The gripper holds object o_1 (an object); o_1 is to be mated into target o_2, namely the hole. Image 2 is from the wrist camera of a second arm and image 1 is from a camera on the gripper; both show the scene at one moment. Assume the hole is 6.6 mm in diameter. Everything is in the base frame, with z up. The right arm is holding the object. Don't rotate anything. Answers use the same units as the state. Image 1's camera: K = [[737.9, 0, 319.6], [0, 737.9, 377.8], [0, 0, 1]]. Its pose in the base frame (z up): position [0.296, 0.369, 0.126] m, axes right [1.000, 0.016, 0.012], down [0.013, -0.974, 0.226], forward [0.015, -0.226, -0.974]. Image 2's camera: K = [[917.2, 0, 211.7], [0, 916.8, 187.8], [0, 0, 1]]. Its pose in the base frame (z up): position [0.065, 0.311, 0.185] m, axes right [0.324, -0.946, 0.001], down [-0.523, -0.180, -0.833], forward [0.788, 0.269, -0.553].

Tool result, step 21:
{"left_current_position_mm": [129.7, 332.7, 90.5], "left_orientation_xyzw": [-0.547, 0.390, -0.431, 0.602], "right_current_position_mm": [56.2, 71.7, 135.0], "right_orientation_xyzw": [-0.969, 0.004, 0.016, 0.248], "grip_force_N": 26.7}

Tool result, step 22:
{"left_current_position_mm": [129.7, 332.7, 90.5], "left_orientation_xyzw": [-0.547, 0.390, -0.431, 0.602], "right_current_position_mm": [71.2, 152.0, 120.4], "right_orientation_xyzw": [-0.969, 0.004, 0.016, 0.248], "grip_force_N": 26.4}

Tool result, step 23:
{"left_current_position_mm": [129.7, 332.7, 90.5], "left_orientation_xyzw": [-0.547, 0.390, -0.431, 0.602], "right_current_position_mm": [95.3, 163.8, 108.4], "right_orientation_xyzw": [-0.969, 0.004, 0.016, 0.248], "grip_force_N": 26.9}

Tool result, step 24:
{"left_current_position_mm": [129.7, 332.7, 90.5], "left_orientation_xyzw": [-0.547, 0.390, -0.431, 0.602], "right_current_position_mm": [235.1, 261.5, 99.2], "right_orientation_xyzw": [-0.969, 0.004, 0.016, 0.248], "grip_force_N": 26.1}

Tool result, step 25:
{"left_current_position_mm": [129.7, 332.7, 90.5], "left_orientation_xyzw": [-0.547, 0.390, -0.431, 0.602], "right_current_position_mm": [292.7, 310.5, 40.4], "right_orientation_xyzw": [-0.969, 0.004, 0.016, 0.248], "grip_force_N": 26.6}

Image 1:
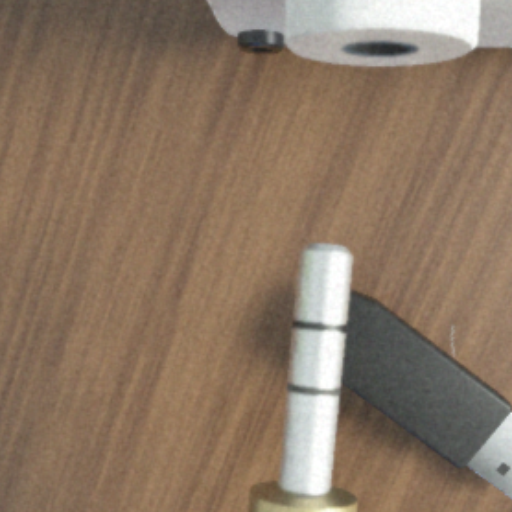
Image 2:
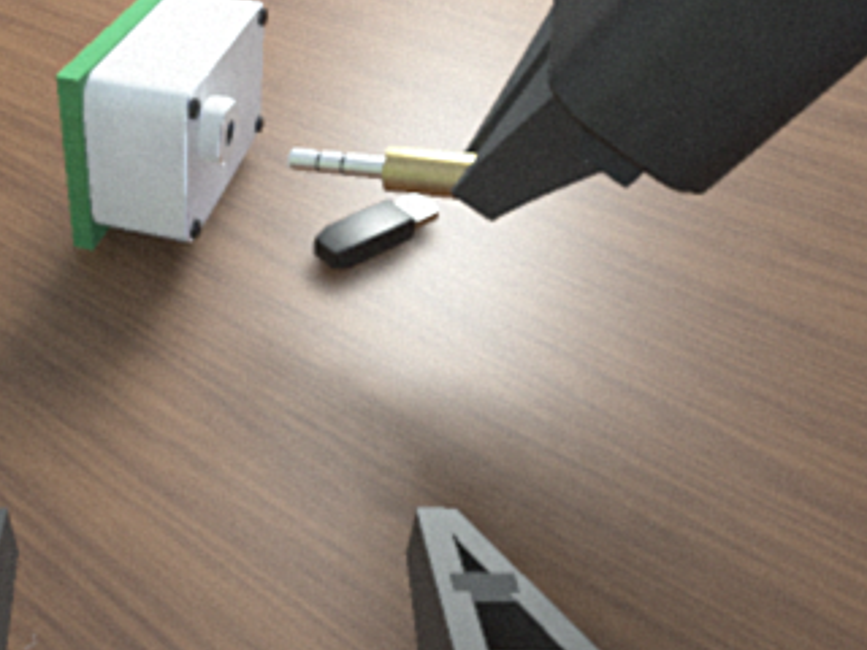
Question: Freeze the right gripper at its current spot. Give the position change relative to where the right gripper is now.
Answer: [0.0, 0.0, 0.0]

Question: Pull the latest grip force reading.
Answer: 26.6 N

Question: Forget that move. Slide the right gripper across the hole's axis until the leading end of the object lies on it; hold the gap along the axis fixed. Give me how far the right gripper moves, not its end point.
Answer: [5.4, 0.0, 2.2]
